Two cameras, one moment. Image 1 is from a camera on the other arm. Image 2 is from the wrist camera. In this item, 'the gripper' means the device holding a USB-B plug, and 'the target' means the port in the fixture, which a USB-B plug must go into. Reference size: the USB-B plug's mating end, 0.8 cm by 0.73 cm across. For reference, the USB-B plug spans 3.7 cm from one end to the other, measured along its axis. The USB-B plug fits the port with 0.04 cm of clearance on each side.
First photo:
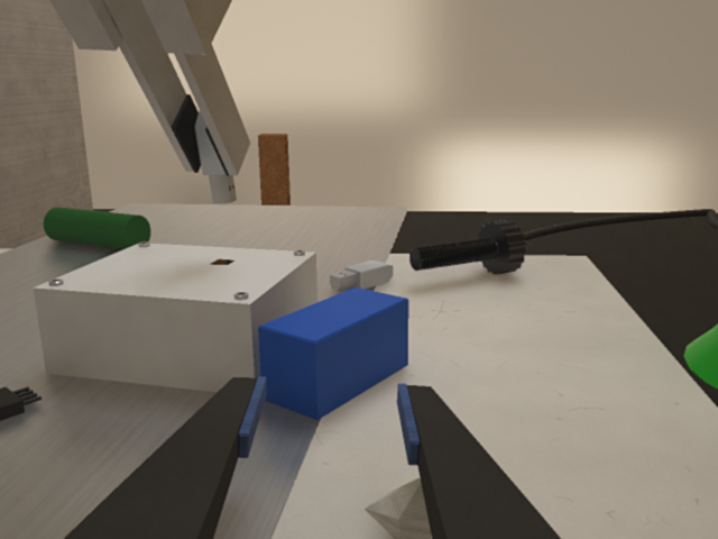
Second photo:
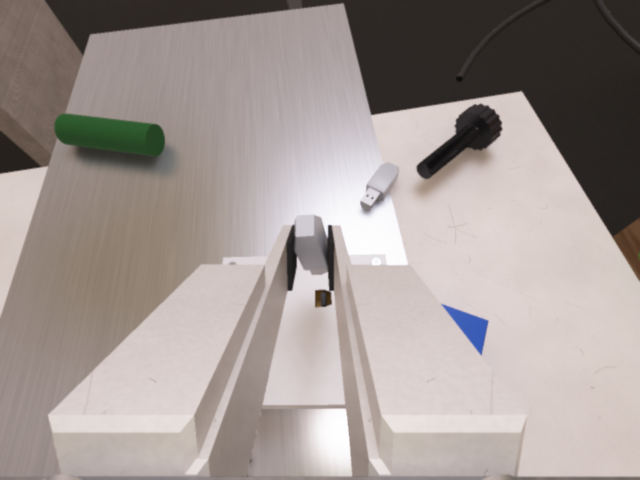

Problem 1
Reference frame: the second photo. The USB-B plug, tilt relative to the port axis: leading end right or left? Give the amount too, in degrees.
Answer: 5 degrees right

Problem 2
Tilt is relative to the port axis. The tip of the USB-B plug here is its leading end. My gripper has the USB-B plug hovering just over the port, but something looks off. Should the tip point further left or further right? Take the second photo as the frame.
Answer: Further left.

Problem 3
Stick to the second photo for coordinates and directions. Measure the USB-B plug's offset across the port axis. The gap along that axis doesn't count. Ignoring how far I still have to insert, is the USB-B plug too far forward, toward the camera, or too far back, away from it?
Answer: It's too far back.

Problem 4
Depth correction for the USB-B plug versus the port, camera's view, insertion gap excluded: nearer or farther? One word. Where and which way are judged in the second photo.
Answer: nearer
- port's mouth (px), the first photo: (222, 262)
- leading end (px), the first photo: (225, 202)
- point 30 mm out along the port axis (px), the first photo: (217, 188)
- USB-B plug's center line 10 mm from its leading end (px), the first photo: (221, 177)
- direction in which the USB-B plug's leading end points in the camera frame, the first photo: [0.10, 0.96, 0.27]
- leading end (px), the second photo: (320, 266)
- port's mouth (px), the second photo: (323, 298)
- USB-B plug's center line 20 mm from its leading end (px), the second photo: (312, 246)
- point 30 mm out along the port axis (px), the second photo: (319, 274)
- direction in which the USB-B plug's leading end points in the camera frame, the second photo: [0.14, 0.45, 0.88]
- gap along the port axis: 23.3 mm
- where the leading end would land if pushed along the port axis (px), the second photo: (323, 285)
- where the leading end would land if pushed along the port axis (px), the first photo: (229, 258)
